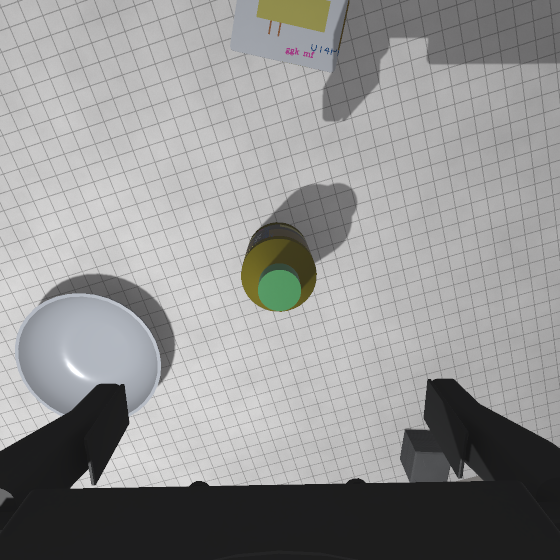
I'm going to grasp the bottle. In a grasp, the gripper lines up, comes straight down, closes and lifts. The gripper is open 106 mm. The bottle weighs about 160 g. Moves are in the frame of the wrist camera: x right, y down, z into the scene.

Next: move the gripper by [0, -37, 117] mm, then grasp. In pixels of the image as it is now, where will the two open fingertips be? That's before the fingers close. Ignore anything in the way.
[195, 290] and [361, 288]

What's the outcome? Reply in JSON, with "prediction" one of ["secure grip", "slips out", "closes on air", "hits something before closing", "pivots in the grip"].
{"prediction": "closes on air"}

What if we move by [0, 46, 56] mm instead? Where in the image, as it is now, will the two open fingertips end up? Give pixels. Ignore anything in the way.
[169, 463] and [384, 459]

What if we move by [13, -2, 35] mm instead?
[185, 375] and [426, 372]

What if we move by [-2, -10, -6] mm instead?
[116, 378] and [426, 373]

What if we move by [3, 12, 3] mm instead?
[138, 433] and [429, 428]
